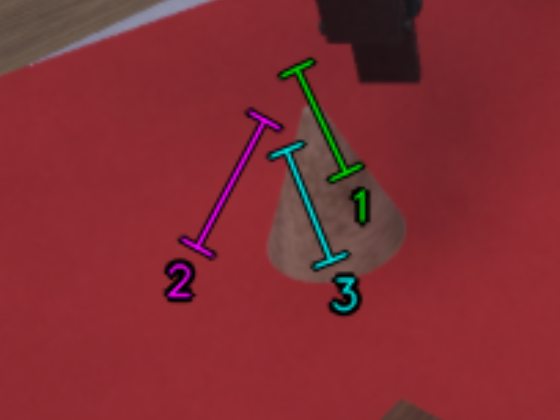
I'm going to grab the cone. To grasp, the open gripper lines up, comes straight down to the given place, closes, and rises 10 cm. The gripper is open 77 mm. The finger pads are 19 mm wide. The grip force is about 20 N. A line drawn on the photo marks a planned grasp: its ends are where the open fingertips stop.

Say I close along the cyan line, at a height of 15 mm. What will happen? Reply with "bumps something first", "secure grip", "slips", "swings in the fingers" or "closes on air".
secure grip
